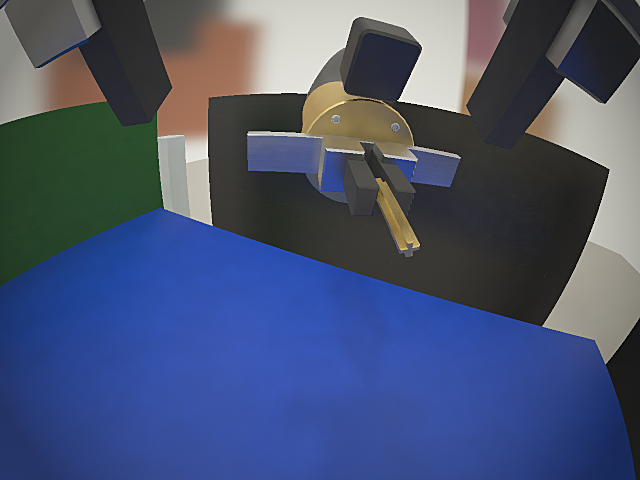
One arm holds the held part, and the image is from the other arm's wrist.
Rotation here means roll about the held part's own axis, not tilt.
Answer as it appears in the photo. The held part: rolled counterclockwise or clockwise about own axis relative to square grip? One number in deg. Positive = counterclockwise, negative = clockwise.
17.0
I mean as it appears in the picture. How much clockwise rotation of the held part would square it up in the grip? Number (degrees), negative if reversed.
17.0
